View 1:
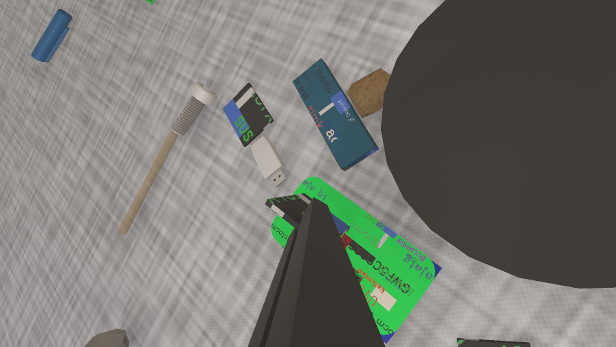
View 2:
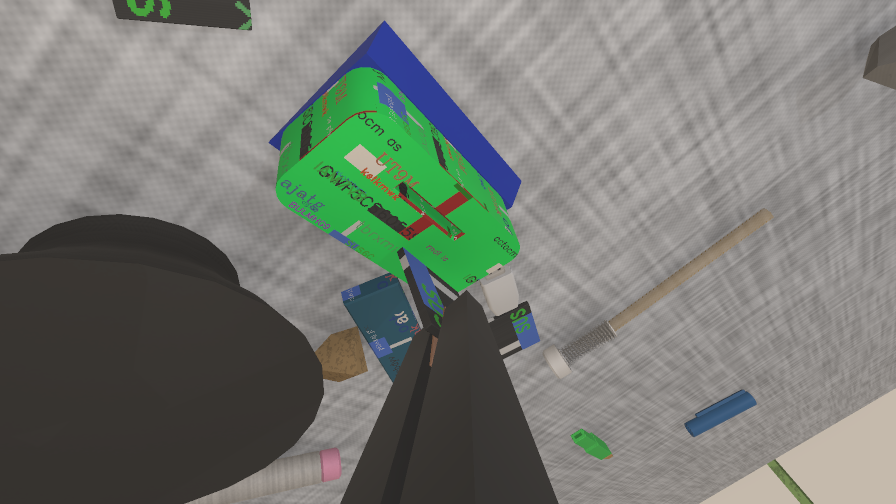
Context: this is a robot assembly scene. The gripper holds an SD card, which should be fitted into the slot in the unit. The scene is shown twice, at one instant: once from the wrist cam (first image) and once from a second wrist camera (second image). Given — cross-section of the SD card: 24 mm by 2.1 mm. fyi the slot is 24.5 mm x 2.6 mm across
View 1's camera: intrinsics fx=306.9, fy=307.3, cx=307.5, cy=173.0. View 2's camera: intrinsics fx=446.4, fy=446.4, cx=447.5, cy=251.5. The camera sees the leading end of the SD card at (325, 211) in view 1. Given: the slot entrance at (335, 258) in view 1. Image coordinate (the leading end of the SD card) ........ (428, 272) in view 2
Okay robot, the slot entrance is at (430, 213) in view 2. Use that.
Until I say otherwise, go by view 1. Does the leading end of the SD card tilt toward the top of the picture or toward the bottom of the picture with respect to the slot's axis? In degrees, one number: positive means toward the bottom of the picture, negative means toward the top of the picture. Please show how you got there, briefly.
Leading end at (325, 211)
30 mm back along its center line: (296, 222)
If it were straight, that would be at (298, 195)
The difference has a component of 26.1 px toward the bottom of the picture
At about 3.08 px/mm, that's 26.1 / 3.08 = 8.5 mm
Its back end leans asin(8.5 / 30) = 16° that way, so its leading end points toward the top of the picture
Answer: -16
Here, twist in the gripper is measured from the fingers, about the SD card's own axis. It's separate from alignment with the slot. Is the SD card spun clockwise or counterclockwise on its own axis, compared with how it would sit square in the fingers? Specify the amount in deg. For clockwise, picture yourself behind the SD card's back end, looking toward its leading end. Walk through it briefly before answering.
Across its leading end, its midline runs from (303, 195) to (349, 228)
Square in the fingers, that would run from (303, 195) to (349, 228)
So it's rolled about 0°
Answer: 0°
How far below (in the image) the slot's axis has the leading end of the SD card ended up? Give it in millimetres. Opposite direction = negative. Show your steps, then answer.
Leading end at (325, 211), slot at (335, 258)
Gap along the axis ≈ 3.8 mm
Pushed straight in, it lands at (328, 213)
Its miss has a component of 39.9 px toward the top of the picture
Scale that way ≈ 2.44 px/mm
Offset = 39.9 / 2.44 = 16.4 mm
Answer: -16.4
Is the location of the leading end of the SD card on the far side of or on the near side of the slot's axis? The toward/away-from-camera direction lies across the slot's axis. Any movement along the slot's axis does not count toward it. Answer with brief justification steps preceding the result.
View 1: leading end at (325, 211), slot at (335, 258)
View 2: leading end at (428, 272), slot at (430, 213)
Let g be the gap along the axis, d the offset away from view 1's camera, and s the offset downward in view 1
s ≈ -16.4 mm
In view 1 it looks 6.5 mm out along the axis: 0.27 g + 0.94 d + 0.23 s = 6.5
In view 2 it looks 16.1 mm out along the axis: 0.69 g + 0.5 d - 0.52 s = 16.1
Solving: g = 3.9 mm, d = 9.8 mm
Answer: Far side
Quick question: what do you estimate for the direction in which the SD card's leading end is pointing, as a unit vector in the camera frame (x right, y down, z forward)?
[0.37, 0.00, 0.93]
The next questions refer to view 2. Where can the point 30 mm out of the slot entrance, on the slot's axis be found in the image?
(451, 310)
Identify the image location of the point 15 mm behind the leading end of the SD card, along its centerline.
(442, 304)
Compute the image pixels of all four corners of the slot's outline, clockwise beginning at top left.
(394, 190), (403, 183), (462, 233), (454, 238)
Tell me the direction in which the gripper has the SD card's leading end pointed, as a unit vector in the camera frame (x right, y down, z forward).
[-0.27, -0.51, 0.81]
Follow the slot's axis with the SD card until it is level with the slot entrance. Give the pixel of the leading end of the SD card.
(426, 262)
